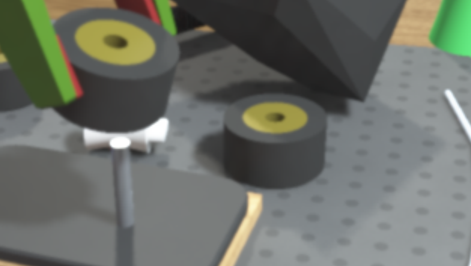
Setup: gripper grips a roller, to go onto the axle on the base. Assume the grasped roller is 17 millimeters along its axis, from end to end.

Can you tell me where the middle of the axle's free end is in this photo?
[120, 142]

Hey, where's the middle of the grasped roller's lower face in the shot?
[105, 97]

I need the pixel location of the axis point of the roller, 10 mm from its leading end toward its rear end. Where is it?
[110, 65]

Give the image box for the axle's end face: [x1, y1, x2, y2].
[110, 138, 129, 147]

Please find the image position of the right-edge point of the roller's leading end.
[166, 104]

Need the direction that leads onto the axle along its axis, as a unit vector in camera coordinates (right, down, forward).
[0.04, 0.84, 0.54]

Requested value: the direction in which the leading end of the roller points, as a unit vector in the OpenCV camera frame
[-0.18, 0.75, 0.64]

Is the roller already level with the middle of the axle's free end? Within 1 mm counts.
no

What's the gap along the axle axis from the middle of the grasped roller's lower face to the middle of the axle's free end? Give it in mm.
13 mm

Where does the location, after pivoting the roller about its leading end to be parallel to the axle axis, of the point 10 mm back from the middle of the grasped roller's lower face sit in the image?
[102, 62]

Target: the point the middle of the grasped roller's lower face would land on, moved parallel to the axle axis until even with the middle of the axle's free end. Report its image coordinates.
[108, 140]

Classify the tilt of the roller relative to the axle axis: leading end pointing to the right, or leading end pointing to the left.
left

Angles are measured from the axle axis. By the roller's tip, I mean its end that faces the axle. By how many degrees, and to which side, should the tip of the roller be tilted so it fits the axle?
12° to the right

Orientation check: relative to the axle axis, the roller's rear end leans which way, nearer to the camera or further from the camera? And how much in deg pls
8° nearer

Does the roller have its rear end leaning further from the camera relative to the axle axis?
no

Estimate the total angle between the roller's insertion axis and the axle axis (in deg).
15
